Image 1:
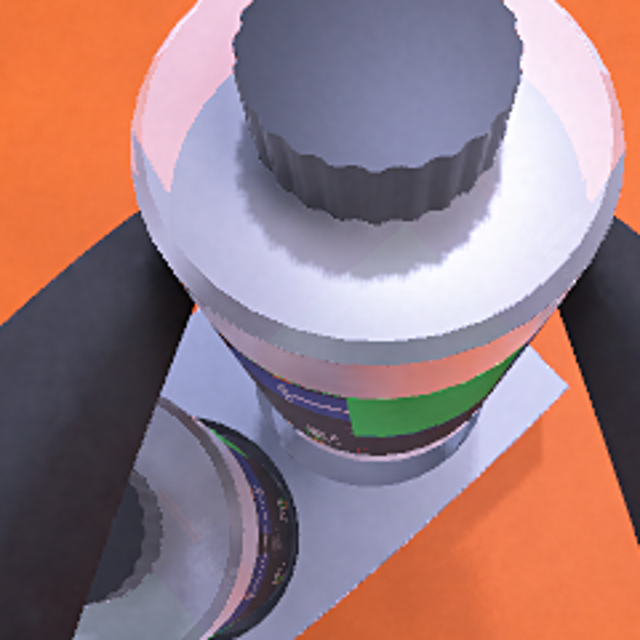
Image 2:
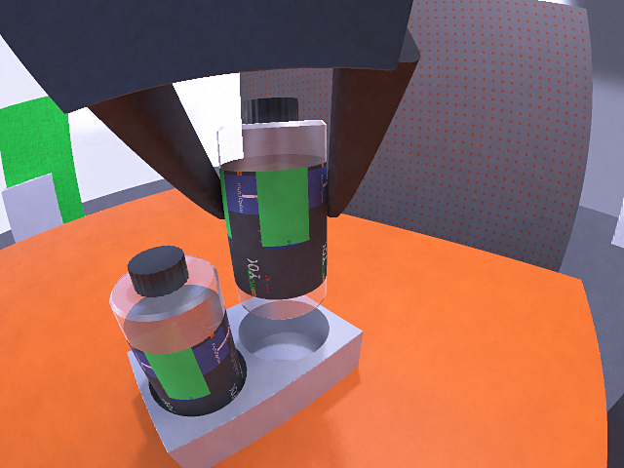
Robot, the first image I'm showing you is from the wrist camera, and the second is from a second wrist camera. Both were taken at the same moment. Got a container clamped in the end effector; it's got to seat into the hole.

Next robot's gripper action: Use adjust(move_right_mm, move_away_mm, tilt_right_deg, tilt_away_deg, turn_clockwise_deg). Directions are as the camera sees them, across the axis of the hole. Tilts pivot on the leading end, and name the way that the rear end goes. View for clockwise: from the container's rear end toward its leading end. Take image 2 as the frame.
adjust(-1.4, 0.4, 0, 0, 0)
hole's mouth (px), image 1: (371, 369)
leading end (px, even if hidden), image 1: (376, 342)
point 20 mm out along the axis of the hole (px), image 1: (370, 352)
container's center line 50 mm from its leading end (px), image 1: (377, 272)
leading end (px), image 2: (282, 292)
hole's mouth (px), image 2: (283, 327)
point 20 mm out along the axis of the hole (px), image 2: (281, 305)
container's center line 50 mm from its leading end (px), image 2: (276, 220)
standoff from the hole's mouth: 31 mm
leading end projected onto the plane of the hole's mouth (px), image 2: (285, 327)
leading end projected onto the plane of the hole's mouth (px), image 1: (376, 370)
